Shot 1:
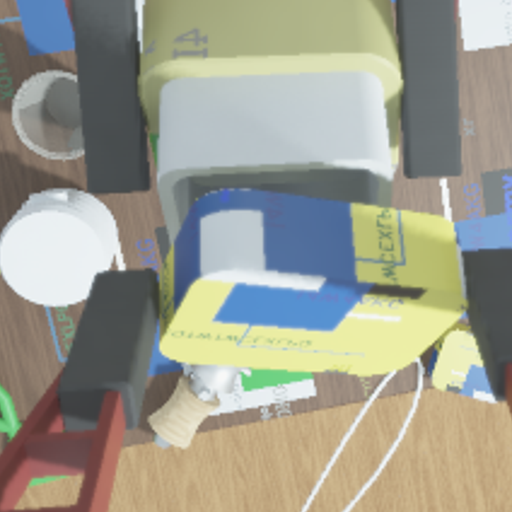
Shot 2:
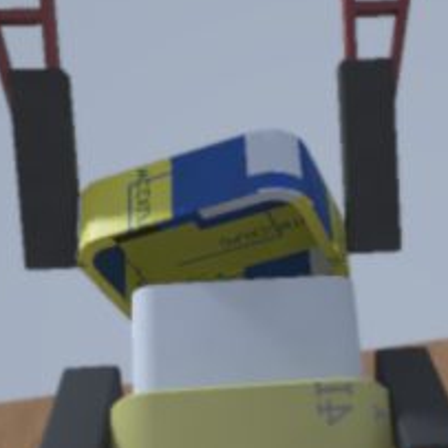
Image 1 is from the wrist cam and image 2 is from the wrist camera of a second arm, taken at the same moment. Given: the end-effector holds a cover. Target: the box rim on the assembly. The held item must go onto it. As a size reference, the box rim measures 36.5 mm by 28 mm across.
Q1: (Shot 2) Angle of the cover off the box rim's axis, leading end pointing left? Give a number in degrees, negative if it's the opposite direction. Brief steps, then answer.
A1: Leading end at (219, 272)
10 mm back along its center line: (216, 227)
If it were straight, that would be at (216, 222)
The difference has a component of 0.1 px right
At about 5.61 px/mm, that's 0.1 / 5.61 = 0.0 mm
Its rear end leans asin(0.0 / 10) = 0° that way
Answer: 0
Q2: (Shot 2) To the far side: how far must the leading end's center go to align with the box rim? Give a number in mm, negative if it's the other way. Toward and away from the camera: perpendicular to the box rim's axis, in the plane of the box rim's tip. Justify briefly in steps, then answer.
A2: Shot 2: leading end at (219, 272), box rim at (246, 317)
Shot 1: leading end at (307, 253), box rim at (279, 220)
Let g be the gap along the axis, d the offset away from shot 2's camera, and s the offset to the right in shot 2
s ≈ -4.2 mm
In shot 2 it looks 8.2 mm out along the axis: 0.9 g - 0.43 d - 0.01 s = 8.2
In shot 1 it looks 5.4 mm out along the axis: 0.79 g + 0.61 d + 0.03 s = 5.4
Solving: g = 8.3 mm, d = -1.7 mm
Answer: +1.7
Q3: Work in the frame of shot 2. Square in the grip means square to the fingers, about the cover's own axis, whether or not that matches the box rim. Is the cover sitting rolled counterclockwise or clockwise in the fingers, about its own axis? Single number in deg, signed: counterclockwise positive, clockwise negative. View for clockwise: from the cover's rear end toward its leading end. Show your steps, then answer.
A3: Across its leading end, its midline runs from (111, 302) to (332, 240)
Square in the fingers, that would run from (96, 278) to (338, 265)
So it's rolled about 21° clockwise
Answer: -21
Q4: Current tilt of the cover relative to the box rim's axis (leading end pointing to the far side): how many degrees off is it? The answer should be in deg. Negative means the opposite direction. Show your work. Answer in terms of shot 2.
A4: Leading end at (219, 272)
10 mm back along its center line: (216, 227)
If it were straight, that would be at (216, 222)
The difference has a component of 4.1 px to the far side
At about 2.89 px/mm, that's 4.1 / 2.89 = 1.4 mm
Its rear end leans asin(1.4 / 10) = 8° that way, so its leading end points to the near side
Answer: -8
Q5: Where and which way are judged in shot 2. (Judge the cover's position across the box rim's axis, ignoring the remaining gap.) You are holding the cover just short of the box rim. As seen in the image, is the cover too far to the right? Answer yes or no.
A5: No
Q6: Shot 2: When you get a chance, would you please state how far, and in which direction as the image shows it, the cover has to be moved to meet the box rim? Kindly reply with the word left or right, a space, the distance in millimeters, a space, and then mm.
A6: right 4.2 mm
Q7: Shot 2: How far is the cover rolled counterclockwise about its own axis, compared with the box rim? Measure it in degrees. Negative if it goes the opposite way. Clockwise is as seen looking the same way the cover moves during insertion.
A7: -21
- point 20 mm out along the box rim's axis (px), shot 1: (284, 323)
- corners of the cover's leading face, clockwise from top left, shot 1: (202, 180), (473, 218), (388, 310), (151, 287)
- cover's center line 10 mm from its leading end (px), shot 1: (311, 311)
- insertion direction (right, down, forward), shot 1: [-0.11, -0.83, 0.55]
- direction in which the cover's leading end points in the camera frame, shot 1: [-0.10, -0.90, 0.43]
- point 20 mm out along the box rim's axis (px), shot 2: (239, 218)
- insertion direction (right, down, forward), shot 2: [0.10, 0.92, -0.37]
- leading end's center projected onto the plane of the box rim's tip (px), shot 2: (221, 314)
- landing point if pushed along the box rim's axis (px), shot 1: (305, 212)
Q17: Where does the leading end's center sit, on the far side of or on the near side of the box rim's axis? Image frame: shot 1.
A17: near side
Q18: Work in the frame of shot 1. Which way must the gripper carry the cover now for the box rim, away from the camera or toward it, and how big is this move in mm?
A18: Away from the camera, 1.8 mm.
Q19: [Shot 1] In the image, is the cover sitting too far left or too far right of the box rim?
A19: Right
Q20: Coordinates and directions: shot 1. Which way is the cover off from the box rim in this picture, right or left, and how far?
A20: Right, 4.2 mm
